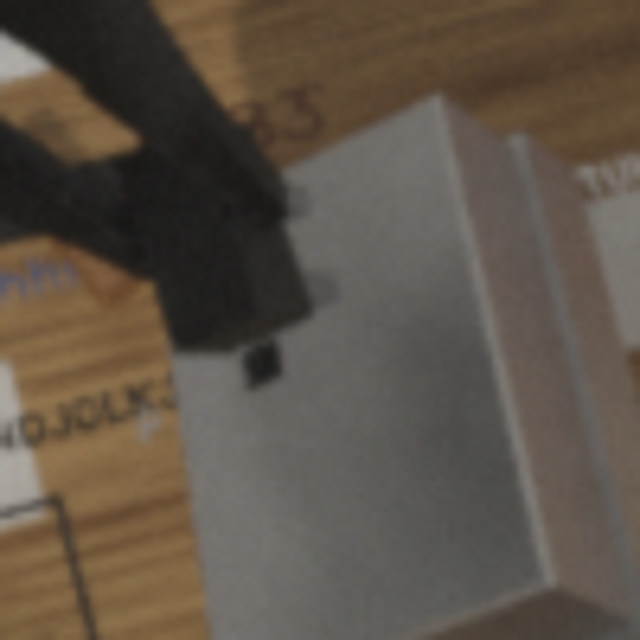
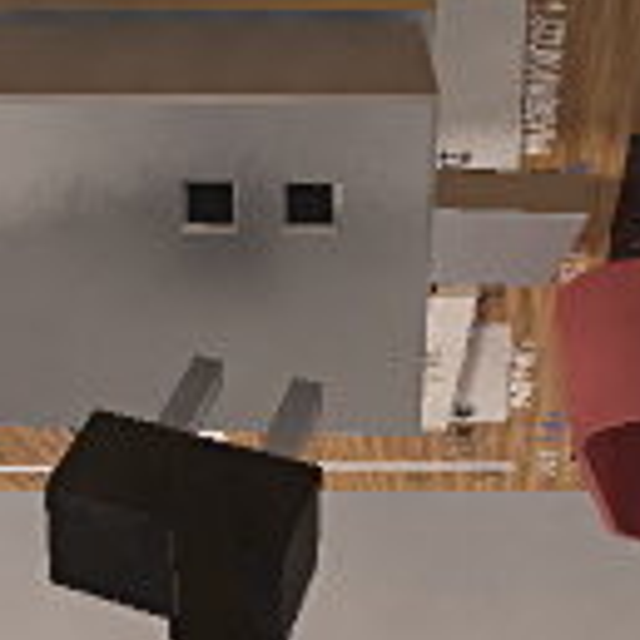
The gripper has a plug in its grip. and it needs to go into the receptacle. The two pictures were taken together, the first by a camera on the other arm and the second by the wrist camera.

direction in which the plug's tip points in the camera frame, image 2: [0.39, -0.39, 0.83]
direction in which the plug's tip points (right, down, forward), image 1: [0.49, 0.16, 0.86]
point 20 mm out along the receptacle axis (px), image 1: [164, 275]
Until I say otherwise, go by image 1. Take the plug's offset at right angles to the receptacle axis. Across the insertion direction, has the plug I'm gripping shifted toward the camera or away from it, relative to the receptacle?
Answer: It has shifted toward the camera.
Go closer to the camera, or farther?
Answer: Farther.
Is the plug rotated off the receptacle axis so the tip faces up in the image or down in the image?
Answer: up
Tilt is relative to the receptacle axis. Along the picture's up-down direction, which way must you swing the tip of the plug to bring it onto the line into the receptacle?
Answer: Downward
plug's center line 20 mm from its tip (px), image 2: [200, 494]
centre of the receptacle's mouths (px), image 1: [252, 322]
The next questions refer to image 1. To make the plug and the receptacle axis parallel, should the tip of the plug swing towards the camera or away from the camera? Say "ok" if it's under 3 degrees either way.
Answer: towards
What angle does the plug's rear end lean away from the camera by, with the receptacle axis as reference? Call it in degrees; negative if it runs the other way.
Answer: -12.8
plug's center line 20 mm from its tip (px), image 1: [234, 238]
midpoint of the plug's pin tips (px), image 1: [312, 247]
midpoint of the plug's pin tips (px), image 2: [258, 381]
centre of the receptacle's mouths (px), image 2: [259, 207]
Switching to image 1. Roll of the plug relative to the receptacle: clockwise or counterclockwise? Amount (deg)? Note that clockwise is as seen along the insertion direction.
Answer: 1.1 degrees clockwise
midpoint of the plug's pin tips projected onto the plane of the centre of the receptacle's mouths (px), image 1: [357, 273]
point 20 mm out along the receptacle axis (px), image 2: [258, 304]
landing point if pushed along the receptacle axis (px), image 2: [258, 327]
